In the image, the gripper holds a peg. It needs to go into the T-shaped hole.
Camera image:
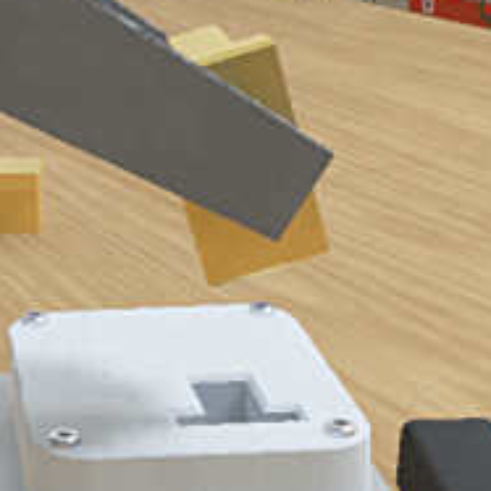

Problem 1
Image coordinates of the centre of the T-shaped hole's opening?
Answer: (229, 398)
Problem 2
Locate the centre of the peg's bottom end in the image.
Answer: (256, 252)
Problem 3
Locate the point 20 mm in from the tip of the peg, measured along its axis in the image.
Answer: (225, 137)
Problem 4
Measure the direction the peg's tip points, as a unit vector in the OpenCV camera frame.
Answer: [0.30, 0.92, 0.24]
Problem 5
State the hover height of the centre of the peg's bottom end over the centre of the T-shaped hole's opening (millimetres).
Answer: 27 mm
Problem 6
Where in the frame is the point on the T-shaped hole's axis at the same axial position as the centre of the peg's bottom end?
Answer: (228, 241)
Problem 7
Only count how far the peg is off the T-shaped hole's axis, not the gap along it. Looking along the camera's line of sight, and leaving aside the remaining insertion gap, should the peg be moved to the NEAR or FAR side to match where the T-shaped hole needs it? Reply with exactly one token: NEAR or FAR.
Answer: FAR
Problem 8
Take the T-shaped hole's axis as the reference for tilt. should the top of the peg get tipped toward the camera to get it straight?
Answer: no
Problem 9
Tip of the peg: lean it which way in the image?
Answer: Left
